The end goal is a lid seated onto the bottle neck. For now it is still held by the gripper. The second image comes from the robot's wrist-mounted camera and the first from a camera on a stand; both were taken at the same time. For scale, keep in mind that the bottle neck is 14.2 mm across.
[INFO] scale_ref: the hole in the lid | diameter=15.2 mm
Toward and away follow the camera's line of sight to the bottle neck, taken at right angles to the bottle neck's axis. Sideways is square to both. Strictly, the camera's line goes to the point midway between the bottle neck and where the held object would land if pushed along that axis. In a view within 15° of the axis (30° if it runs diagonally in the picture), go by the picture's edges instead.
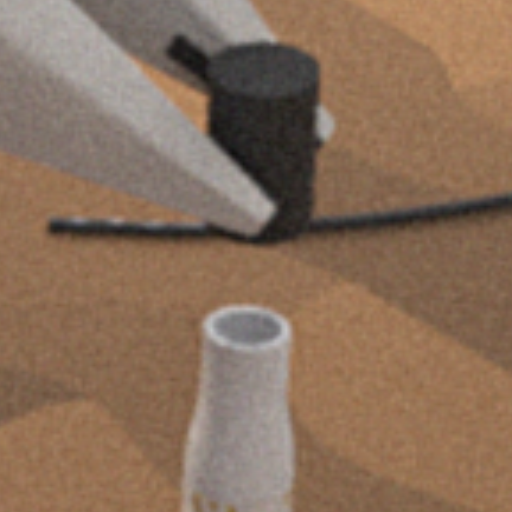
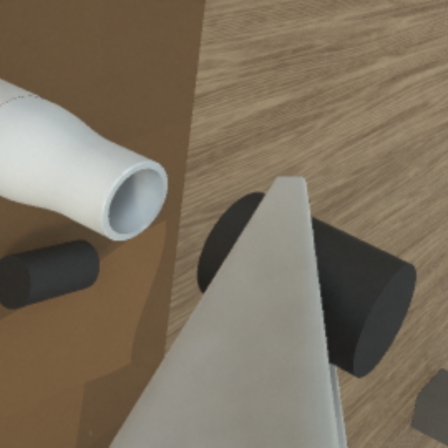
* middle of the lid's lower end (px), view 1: (258, 218)
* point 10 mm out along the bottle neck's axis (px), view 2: (181, 222)
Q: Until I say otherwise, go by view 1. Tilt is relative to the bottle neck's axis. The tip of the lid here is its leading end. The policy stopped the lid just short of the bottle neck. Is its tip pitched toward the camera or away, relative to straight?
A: Its tip is pitched away from the camera.
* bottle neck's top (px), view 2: (136, 201)
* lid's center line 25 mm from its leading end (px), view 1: (263, 86)
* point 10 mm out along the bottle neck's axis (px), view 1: (250, 275)
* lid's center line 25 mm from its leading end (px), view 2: (367, 310)
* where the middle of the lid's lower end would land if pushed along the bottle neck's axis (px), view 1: (251, 327)
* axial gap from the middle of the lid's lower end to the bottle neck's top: 20.9 mm
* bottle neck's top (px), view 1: (247, 327)
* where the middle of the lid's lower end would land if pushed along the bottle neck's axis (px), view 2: (139, 197)
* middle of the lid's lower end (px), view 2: (234, 242)
